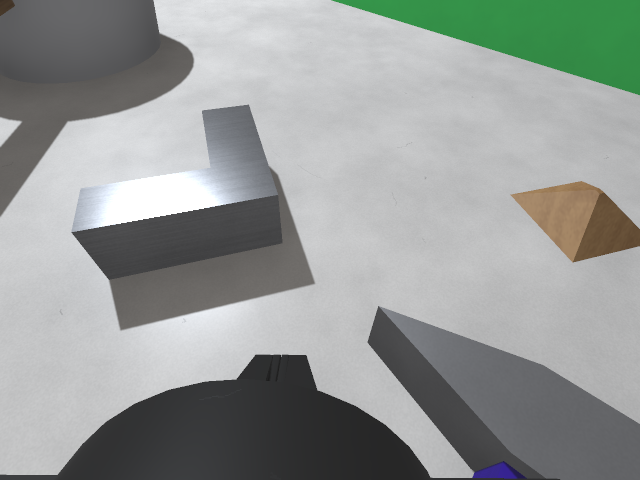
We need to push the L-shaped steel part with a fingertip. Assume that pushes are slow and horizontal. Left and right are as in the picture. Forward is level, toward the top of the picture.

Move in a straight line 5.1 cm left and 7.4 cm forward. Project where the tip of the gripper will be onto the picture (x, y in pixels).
[180, 202]

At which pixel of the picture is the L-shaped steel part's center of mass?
[209, 192]

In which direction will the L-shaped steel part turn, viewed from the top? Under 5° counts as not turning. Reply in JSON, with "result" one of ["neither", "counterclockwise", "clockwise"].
{"result": "clockwise"}
